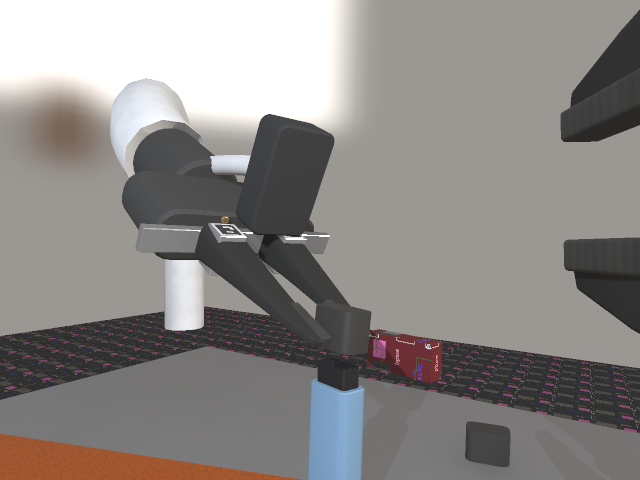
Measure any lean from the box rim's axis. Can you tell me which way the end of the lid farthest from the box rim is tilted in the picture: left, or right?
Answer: Right
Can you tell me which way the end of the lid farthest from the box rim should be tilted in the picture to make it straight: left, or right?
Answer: Left
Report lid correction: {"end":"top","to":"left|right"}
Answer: {"end":"top","to":"left"}
